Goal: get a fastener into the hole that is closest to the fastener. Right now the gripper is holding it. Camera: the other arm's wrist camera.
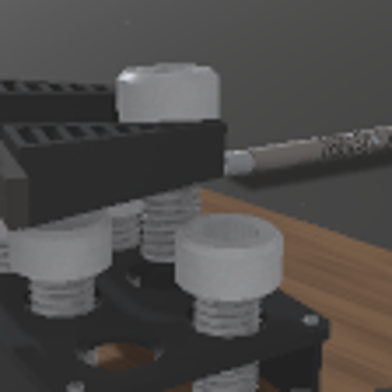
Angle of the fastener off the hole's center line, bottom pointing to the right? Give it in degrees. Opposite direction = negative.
+1
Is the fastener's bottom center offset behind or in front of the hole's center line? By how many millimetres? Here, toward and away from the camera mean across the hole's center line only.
Can't tell exactly from this view: somewhere between 9.0 mm in front and 3.0 mm behind. A closer look or another angle would help.
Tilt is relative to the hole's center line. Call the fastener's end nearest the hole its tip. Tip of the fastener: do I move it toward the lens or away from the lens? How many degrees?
Away from the lens, 8°
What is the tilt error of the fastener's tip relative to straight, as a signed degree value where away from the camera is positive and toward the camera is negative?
-8°
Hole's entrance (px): [164, 273]
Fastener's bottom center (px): [172, 254]
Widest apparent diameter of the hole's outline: 64 px
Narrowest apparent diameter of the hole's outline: 27 px
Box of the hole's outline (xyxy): [132, 260, 196, 287]
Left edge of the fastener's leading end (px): [143, 255]
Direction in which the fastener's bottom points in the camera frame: [0.02, 0.95, 0.31]
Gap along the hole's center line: 6.2 mm
